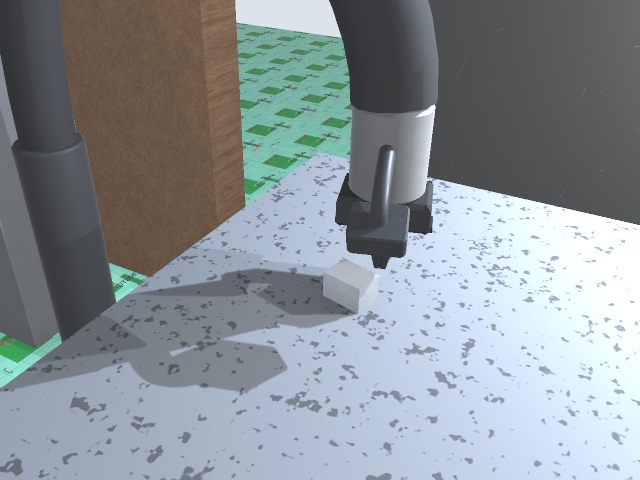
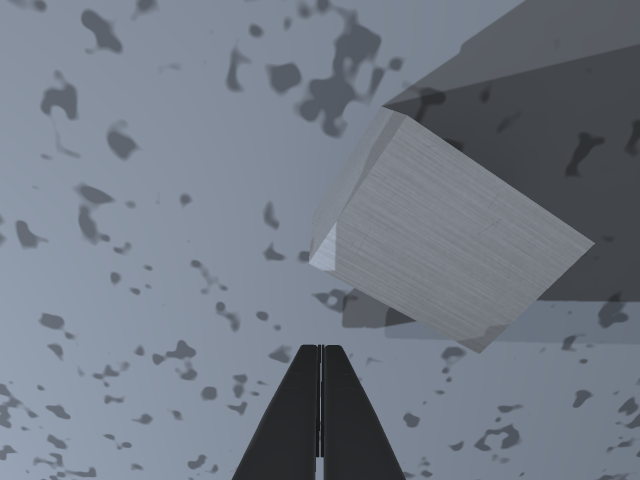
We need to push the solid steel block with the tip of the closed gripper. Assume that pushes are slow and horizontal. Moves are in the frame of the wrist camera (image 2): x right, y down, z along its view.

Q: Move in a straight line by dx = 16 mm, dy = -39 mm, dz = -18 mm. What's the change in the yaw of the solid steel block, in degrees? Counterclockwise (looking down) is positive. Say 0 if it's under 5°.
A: -32

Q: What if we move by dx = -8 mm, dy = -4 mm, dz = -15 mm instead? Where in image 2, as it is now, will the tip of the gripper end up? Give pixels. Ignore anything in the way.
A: [283, 363]

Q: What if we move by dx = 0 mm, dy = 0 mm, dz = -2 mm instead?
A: [321, 361]
